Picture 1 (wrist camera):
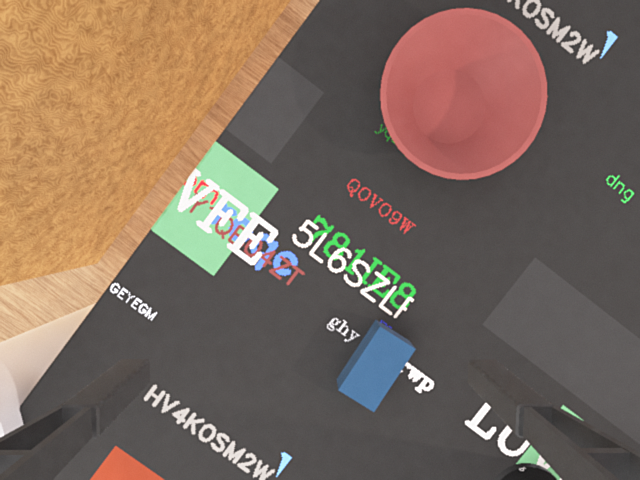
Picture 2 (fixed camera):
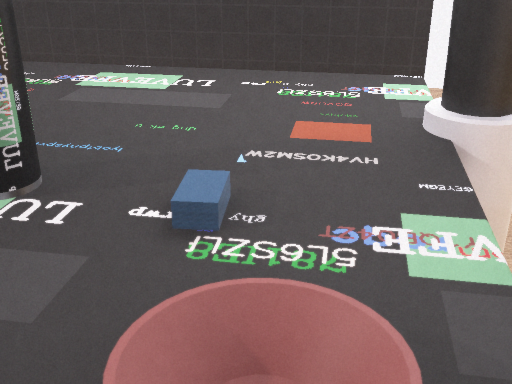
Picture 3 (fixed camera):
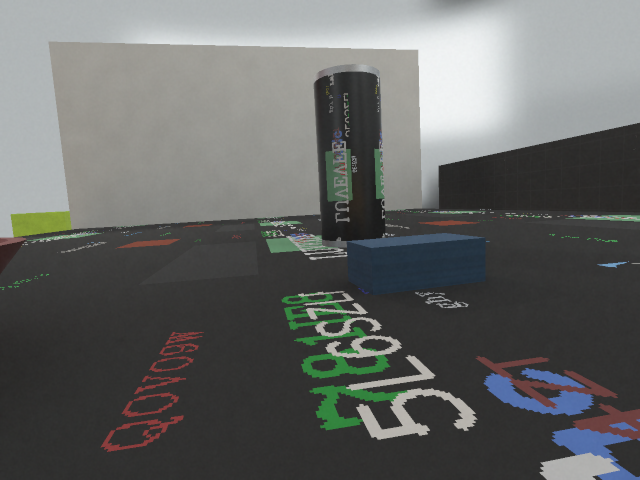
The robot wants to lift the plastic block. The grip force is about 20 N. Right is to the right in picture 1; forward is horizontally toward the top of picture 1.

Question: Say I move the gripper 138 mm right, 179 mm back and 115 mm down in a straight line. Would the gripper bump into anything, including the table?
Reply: Yes
